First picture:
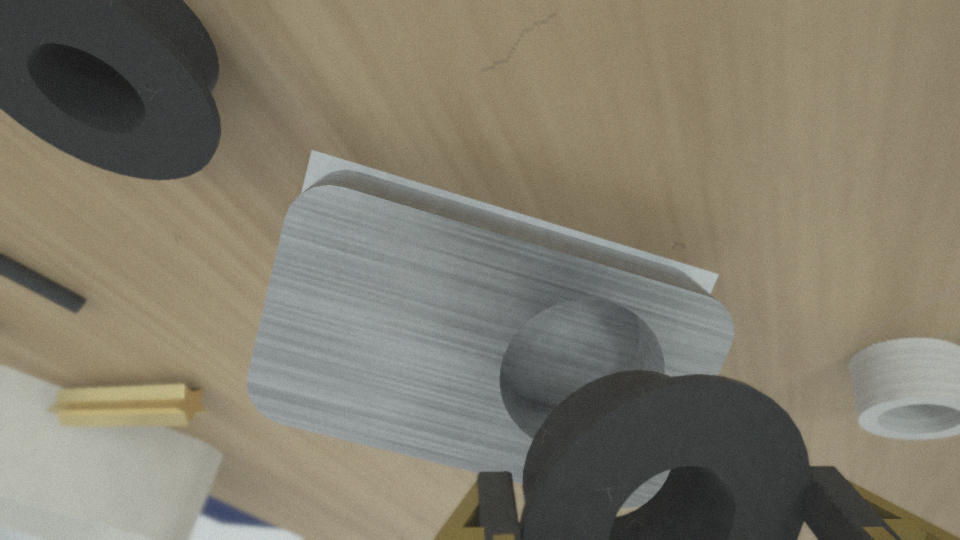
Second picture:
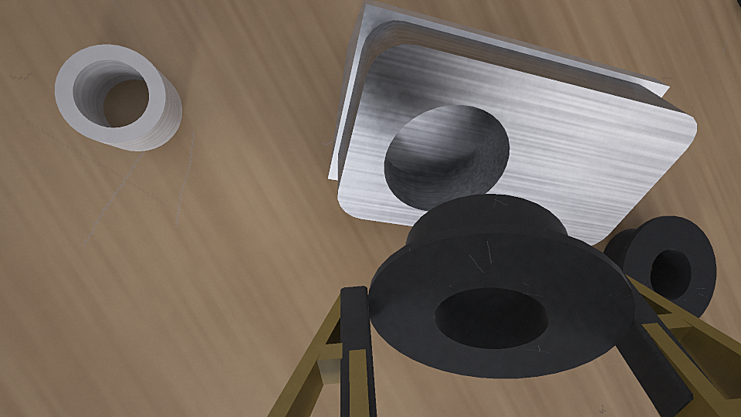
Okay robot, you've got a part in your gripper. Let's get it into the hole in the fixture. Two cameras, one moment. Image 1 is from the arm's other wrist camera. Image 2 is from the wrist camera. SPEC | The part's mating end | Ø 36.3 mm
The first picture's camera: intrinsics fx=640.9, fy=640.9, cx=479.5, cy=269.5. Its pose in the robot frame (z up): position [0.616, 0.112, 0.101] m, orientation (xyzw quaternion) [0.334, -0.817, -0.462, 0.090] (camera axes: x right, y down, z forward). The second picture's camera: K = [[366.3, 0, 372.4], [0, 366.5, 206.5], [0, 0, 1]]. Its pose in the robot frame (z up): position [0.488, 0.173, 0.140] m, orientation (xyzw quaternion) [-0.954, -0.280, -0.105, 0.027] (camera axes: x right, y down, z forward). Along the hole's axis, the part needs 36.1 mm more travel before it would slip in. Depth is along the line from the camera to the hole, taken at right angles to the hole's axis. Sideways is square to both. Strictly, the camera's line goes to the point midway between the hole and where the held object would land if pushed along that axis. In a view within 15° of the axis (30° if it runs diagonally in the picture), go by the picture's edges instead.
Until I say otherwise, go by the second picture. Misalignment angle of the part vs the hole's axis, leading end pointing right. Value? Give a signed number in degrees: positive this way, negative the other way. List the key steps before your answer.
Leading end at (483, 254)
10 mm back along its center line: (486, 290)
If it were straight, that would be at (497, 289)
The difference has a component of 10.2 px left
At about 4.86 px/mm, that's 10.2 / 4.86 = 2.1 mm
Its tail end leans asin(2.1 / 10) = 12° that way, so its leading end points right
Final answer: 12
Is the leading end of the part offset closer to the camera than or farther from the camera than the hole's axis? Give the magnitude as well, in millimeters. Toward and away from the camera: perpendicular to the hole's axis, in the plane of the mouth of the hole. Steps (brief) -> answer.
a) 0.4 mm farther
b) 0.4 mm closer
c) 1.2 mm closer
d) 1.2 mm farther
The second picture: leading end at (483, 254), hole at (446, 164)
The first picture: leading end at (619, 464), hole at (582, 377)
Let g be the gap along the axis, d the offset away from the second picture's camera, and s the offset to the right in the second picture
s ≈ 0.1 mm
In the second picture it looks 22.6 mm out along the axis: 0.6 g + 0.8 d = 22.6
In the first picture it looks 16.3 mm out along the axis: 0.48 g - 0.88 d - 0.03 s = 16.3
Solving: g = 36.1 mm, d = 1.2 mm
Final answer: d
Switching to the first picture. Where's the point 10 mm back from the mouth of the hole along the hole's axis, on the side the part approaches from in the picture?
(591, 398)
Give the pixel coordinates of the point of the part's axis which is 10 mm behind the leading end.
(648, 499)
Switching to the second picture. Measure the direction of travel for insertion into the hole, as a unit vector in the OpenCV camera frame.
[-0.07, -0.65, 0.76]
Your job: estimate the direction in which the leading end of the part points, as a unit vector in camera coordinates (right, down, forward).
[0.15, -0.66, 0.74]
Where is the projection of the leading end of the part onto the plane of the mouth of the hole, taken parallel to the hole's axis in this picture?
(448, 166)
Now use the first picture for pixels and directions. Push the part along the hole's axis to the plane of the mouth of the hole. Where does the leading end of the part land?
(580, 373)
